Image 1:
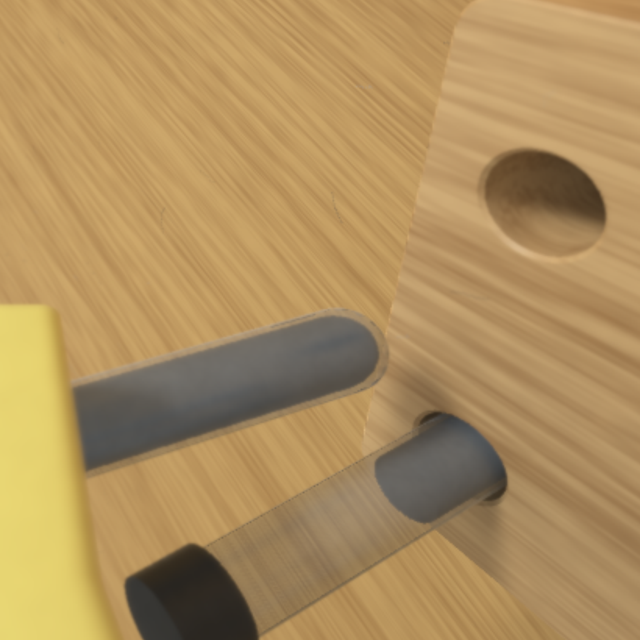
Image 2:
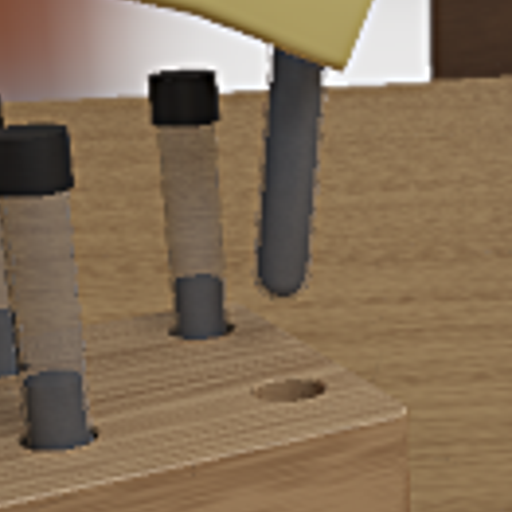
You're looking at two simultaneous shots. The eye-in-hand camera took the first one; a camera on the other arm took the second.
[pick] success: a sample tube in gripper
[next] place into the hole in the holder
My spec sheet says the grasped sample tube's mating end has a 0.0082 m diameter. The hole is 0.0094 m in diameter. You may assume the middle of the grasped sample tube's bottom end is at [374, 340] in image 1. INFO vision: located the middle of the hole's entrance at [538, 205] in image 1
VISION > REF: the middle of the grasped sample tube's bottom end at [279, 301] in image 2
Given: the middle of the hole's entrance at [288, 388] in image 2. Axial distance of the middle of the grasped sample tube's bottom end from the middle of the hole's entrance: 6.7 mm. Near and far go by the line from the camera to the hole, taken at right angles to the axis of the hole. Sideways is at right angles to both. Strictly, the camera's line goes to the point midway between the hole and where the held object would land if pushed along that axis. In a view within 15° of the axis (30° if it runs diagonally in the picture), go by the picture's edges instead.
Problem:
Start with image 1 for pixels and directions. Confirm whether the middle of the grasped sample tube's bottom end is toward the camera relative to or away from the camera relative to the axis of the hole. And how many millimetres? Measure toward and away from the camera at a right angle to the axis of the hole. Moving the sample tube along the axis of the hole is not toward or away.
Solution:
18 mm away
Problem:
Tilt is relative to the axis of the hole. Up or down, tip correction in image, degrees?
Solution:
Up 8°
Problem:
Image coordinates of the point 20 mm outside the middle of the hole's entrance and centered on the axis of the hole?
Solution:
[361, 288]
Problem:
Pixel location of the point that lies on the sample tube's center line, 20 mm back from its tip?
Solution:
[200, 392]
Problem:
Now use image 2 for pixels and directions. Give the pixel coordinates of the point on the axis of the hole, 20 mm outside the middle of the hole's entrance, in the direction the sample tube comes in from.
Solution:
[279, 241]
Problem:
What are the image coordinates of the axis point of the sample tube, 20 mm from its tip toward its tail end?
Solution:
[290, 162]
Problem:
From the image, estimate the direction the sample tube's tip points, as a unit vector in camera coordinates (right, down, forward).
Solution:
[-0.09, 0.94, 0.33]
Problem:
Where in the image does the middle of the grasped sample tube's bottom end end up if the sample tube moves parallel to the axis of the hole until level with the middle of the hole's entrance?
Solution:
[282, 345]
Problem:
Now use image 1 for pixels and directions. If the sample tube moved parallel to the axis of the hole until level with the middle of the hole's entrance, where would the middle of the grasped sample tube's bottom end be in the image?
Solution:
[422, 316]
